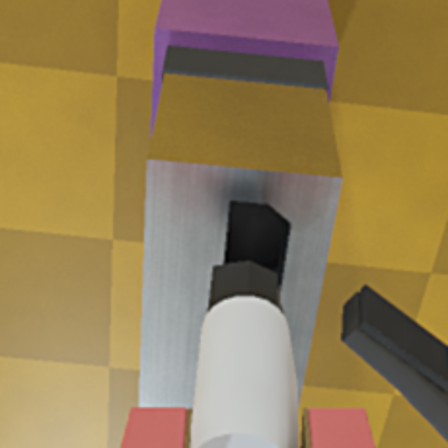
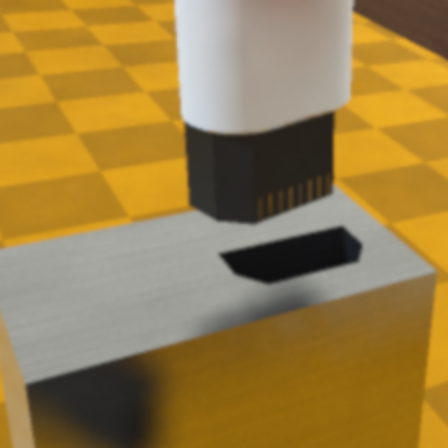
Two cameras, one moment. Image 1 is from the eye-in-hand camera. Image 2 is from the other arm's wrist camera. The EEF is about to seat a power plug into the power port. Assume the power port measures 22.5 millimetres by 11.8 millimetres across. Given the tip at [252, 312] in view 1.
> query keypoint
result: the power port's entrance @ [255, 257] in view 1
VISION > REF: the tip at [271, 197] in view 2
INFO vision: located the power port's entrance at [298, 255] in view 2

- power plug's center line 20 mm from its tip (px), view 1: [250, 380]
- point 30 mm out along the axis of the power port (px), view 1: [256, 352]
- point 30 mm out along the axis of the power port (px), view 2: [302, 74]
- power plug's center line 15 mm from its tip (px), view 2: [269, 103]
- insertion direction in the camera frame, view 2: [-0.06, 0.90, 0.43]
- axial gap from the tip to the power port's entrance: 11.2 mm
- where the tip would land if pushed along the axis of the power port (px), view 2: [270, 262]
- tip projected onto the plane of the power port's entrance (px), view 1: [252, 279]
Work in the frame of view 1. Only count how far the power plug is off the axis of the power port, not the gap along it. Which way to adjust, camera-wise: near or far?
Near.
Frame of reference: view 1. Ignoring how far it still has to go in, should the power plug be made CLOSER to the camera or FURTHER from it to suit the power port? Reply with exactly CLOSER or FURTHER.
CLOSER
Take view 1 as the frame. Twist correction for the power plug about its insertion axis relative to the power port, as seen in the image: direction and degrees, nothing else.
clockwise 15°
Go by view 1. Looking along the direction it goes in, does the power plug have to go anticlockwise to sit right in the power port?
No
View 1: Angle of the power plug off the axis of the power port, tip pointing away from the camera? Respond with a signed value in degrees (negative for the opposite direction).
0
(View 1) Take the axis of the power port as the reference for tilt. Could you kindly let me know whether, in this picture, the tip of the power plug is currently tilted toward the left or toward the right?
The tip is tilted toward the right.
